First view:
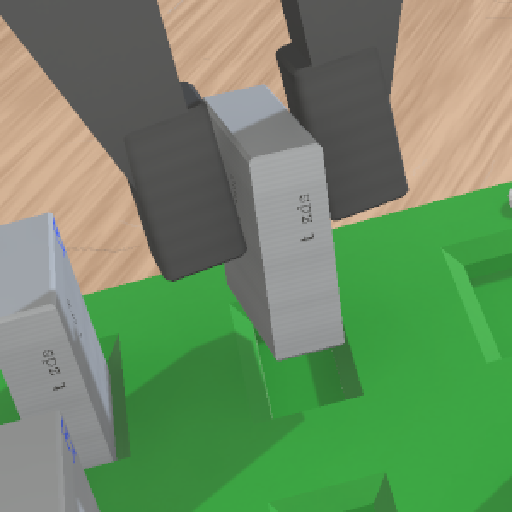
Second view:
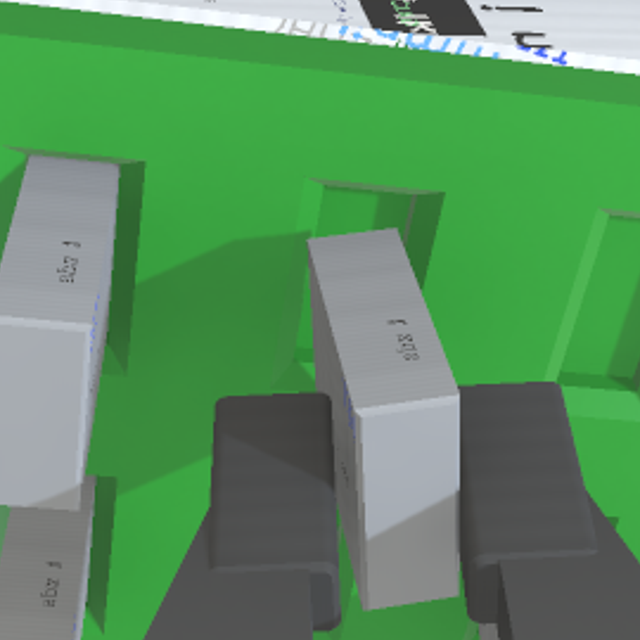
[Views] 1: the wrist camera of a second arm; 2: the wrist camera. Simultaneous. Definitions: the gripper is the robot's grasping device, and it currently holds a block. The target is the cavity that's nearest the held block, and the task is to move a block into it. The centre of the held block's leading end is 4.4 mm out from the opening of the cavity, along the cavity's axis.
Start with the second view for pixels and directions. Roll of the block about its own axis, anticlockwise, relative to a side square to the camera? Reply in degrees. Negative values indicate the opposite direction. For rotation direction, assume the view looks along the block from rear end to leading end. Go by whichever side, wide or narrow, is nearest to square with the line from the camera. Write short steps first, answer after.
Across its leading end, its midline runs from (316, 331) to (392, 321)
Square to the camera, that would run from (317, 337) to (391, 315)
So it's rolled about 12° clockwise
So: -12
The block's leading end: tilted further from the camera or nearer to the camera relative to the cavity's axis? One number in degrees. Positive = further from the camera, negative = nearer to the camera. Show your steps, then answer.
Leading end at (354, 326)
20 mm back along its center line: (401, 480)
If it were straight, that would be at (366, 497)
The difference has a component of 12.0 px nearer to the camera
At about 9.13 px/mm, that's 12.0 / 9.13 = 1.3 mm
Its rear end leans asin(1.3 / 20) = 4° that way, so its leading end points further from the camera
So: 4
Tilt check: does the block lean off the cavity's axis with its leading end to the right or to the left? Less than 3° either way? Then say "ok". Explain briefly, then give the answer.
Leading end at (354, 326)
20 mm back along its center line: (401, 480)
If it were straight, that would be at (366, 497)
The difference has a component of 35.6 px to the right
At about 13.09 px/mm, that's 35.6 / 13.09 = 2.7 mm
Its rear end leans asin(2.7 / 20) = 8° that way, so its leading end points to the left
So: Left
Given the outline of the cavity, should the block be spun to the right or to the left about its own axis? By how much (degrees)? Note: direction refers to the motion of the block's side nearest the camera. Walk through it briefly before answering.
Across its leading end, its midline runs from (316, 331) to (392, 321)
Matched to the cavity, that would run from (317, 325) to (392, 327)
So it's rolled about 10° to the left
So: 10° right
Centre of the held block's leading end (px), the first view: (284, 315)
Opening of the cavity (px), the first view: (293, 347)
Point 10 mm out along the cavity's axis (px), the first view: (273, 274)
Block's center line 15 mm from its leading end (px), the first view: (267, 192)
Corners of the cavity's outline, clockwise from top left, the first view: (247, 308), (316, 290), (343, 389), (268, 409)
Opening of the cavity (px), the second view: (353, 295)
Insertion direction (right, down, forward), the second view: [-0.03, -0.56, 0.83]
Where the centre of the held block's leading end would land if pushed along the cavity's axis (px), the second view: (352, 295)
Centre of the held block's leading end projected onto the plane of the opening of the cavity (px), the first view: (292, 347)
